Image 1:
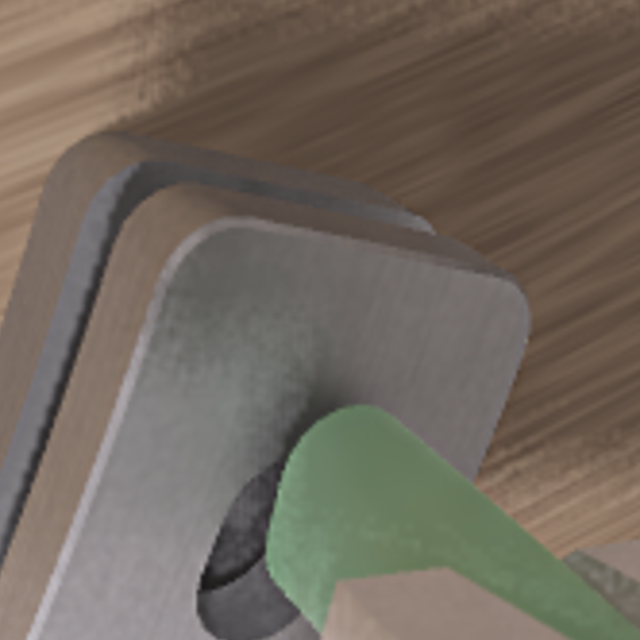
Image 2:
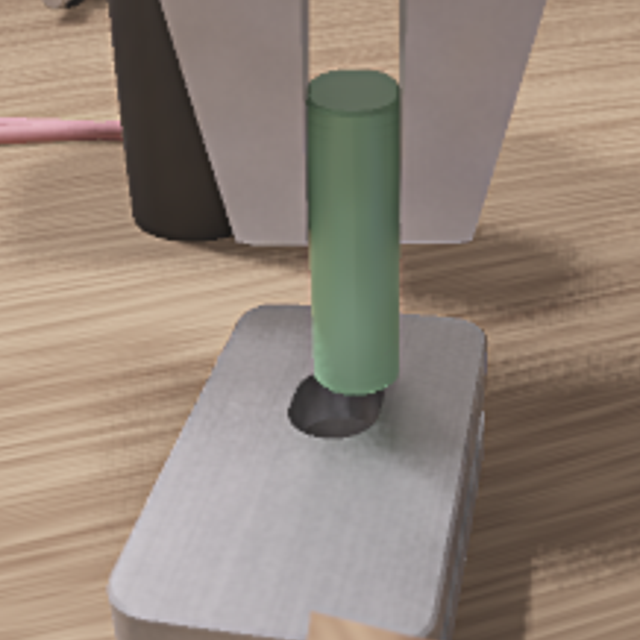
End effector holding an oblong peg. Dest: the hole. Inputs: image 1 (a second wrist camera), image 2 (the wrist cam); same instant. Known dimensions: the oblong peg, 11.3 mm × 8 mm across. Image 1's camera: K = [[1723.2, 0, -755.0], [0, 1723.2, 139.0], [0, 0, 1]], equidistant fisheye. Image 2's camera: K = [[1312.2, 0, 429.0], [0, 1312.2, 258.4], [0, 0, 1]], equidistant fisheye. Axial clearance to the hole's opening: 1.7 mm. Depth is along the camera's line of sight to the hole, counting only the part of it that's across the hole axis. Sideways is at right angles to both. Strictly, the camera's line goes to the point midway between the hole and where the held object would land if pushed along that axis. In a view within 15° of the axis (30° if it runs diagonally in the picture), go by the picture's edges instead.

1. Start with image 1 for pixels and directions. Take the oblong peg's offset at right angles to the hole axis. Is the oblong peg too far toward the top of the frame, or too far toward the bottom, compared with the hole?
Too far toward the top
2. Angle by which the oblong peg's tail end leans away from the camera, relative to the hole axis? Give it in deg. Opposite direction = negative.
0
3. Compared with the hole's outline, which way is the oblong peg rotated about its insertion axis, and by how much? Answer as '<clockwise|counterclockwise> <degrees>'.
counterclockwise 10
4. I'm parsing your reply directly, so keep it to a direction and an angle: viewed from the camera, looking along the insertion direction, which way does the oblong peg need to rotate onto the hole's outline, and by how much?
clockwise 10°
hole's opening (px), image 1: (273, 552)
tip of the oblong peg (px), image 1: (332, 499)
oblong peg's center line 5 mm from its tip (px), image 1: (378, 543)
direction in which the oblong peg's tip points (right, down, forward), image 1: [0.05, -0.28, 0.96]
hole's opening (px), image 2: (336, 402)
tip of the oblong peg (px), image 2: (356, 364)
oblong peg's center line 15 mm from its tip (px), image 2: (354, 222)
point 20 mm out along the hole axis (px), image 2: (332, 208)
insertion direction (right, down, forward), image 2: [-0.02, 0.88, 0.47]
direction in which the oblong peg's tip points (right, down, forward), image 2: [-0.02, 0.88, 0.47]
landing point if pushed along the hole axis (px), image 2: (356, 379)
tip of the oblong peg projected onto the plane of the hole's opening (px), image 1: (318, 484)
